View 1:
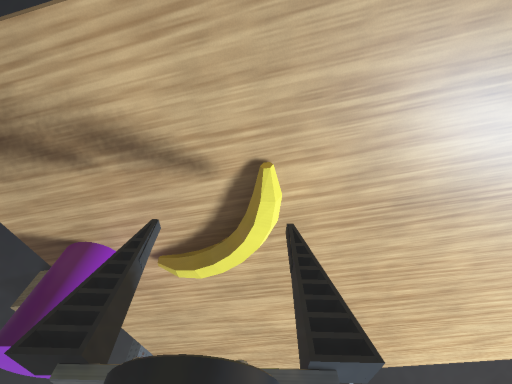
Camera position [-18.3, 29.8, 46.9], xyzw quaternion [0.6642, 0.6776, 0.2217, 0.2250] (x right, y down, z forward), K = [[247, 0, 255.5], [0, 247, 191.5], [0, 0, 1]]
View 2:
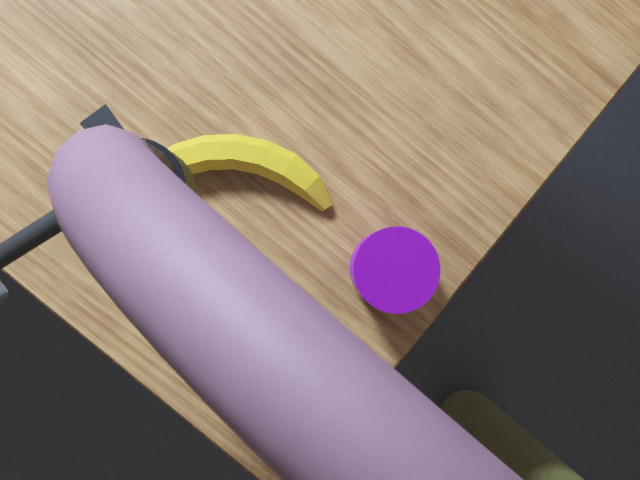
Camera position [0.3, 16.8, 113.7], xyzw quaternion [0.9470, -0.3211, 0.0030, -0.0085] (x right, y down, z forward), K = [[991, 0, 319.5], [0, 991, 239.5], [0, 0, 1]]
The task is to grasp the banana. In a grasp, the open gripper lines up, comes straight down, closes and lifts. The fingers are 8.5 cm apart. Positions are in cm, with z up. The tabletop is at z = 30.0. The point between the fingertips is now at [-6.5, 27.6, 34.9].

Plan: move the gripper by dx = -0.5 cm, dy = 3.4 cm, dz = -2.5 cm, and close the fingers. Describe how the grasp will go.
The fingers miss it, and close on air.

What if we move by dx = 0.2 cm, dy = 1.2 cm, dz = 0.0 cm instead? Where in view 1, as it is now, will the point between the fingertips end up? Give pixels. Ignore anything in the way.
[241, 228]

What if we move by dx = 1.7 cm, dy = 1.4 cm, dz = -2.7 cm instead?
[245, 217]

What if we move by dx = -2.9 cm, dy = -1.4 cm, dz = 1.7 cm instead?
[190, 210]

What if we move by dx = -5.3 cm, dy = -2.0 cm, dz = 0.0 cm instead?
[179, 155]

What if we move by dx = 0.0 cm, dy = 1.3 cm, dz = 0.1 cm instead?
[241, 227]

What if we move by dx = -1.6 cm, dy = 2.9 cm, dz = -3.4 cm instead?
[266, 179]

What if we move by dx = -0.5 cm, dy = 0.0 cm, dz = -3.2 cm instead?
[227, 191]

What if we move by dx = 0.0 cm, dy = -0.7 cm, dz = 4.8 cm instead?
[199, 291]
